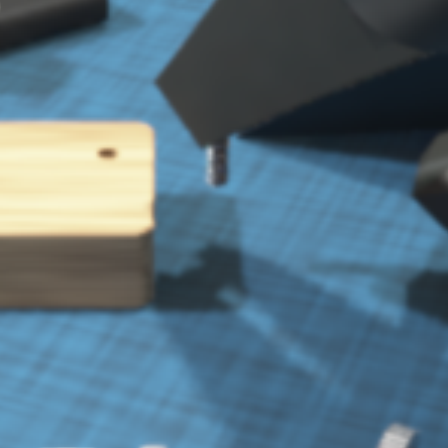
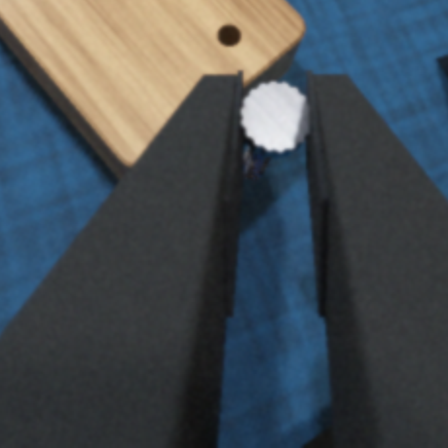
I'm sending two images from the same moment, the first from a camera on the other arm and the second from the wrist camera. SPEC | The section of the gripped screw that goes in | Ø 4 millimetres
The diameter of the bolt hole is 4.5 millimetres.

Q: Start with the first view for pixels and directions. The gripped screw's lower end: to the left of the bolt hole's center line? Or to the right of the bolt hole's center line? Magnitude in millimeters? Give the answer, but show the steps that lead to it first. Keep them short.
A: Tip at (217, 182), bolt hole at (108, 153)
Gap along the axis ≈ 1.6 mm
Pushed straight in, it lands at (217, 189)
Its miss has a component of 109.2 px to the right
Scale that way ≈ 5.33 px/mm
Offset = 109.2 / 5.33 = 20.5 mm
Answer: 20.5 mm right

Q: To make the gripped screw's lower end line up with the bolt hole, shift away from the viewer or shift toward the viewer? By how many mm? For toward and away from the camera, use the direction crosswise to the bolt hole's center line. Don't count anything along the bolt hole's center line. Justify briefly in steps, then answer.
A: The first view: tip at (217, 182), bolt hole at (108, 153)
The second view: tip at (252, 168), bolt hole at (229, 35)
Let g be the gap along the axis, d the offset away from the first view's camera, and s the offset to the right in the first view
s ≈ 20.5 mm
In the first view it looks -5.5 mm out along the axis: 0.87 g + 0.49 d - 0.02 s = -5.5
In the second view it looks 8.3 mm across the axis (right is positive): 0.6 d + 0.8 s = 8.3
Solving: g = 1.8 mm, d = -13.5 mm
Answer: 13.5 mm away

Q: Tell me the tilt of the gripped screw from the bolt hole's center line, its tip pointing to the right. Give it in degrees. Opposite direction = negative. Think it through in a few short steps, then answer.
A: Tip at (217, 182)
10 mm back along its center line: (218, 133)
If it were straight, that would be at (219, 133)
The difference has a component of 0.2 px to the left
At about 5.58 px/mm, that's 0.2 / 5.58 = 0.0 mm
Its top leans asin(0.0 / 10) = 0° that way
Answer: 0
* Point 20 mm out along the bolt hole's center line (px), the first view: (106, 56)
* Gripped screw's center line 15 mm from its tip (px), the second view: (265, 139)
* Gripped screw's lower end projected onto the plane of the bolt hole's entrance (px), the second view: (250, 171)

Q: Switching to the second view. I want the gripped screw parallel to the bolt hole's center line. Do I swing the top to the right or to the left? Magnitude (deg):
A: 0 degrees

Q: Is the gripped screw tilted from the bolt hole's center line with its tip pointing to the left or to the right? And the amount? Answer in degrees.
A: 0 degrees
